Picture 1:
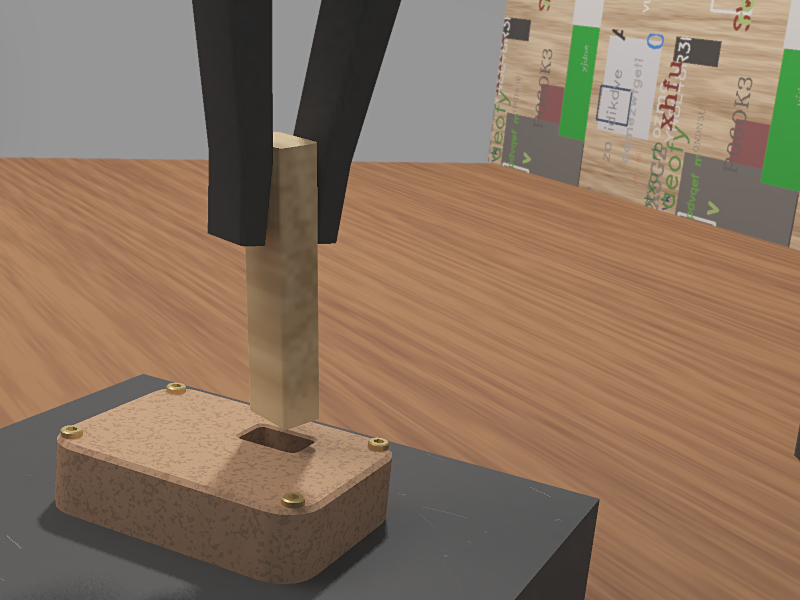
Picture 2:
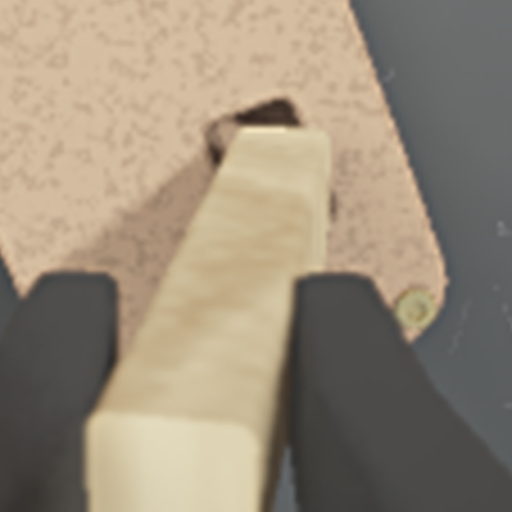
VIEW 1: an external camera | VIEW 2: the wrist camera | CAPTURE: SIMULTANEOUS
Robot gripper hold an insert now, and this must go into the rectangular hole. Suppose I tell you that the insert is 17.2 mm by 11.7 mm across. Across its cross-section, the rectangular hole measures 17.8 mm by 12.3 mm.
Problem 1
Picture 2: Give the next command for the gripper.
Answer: Tilt the insert's tail end 7 degrees right, pivoting on its leading end. Turn it 22 degrees counterclockwise, as seen from its tail end. Shift the insert 1.5 mm left. Then guide it straight in.

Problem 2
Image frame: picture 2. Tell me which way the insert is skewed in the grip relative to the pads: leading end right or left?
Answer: right
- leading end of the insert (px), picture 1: (284, 413)
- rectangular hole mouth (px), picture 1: (276, 437)
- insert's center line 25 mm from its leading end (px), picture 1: (282, 325)
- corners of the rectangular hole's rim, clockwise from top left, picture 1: (235, 436), (261, 423), (317, 439), (293, 452)
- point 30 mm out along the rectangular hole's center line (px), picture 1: (285, 330)
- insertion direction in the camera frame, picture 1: [-0.10, 0.96, 0.25]
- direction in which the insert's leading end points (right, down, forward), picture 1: [-0.02, 0.94, 0.33]
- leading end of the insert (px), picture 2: (281, 194)
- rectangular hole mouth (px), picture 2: (268, 174)
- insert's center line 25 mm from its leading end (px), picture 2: (257, 269)
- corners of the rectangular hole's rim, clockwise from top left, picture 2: (198, 129), (288, 95), (336, 219), (249, 250)
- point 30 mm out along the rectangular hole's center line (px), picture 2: (270, 258)
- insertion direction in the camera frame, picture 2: [0.07, -0.30, 0.95]
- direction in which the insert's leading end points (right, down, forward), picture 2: [0.18, -0.30, 0.94]
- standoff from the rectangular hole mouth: 6.8 mm
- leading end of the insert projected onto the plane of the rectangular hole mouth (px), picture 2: (280, 178)
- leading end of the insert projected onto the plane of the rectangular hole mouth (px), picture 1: (282, 437)
